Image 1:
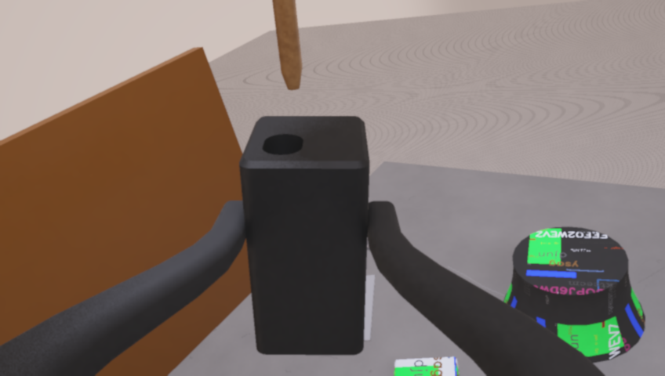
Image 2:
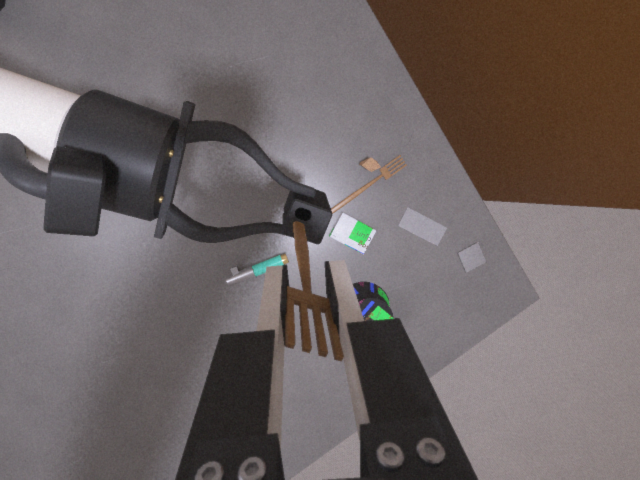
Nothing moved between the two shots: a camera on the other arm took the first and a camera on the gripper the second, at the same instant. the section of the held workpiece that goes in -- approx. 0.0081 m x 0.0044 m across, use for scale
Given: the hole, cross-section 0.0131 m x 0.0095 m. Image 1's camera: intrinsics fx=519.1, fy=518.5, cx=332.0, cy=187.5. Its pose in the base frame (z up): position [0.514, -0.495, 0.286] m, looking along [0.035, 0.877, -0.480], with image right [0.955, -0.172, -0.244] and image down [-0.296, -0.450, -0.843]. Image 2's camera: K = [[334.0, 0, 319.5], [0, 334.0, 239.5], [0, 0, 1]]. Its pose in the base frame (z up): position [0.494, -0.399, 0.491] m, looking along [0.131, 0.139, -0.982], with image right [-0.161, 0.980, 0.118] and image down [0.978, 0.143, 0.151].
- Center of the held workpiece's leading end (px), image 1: [294, 87]
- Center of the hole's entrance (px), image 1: [283, 144]
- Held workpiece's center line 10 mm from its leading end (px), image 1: [288, 41]
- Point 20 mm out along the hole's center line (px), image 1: [278, 60]
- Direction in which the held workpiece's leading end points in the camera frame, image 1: [0.08, 0.88, 0.46]
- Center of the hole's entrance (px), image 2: [303, 214]
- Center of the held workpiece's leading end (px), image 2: [298, 223]
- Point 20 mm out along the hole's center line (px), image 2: [304, 223]
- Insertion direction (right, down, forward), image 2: [-0.07, -0.39, 0.92]
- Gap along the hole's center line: 15 mm
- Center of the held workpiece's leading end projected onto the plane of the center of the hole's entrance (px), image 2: [298, 217]
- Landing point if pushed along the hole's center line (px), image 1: [296, 148]
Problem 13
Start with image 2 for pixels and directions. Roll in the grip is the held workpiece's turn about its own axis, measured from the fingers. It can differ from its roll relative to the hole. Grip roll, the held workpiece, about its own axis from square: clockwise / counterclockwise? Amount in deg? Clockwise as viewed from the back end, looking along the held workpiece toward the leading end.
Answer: 24° clockwise
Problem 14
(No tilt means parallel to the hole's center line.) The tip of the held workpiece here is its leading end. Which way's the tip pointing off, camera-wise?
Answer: Away from the camera.
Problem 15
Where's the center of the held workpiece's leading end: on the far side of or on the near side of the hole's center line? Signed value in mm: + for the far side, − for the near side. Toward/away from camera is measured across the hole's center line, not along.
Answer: 2
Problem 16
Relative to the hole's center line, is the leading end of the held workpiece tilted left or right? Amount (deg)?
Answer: 1° left
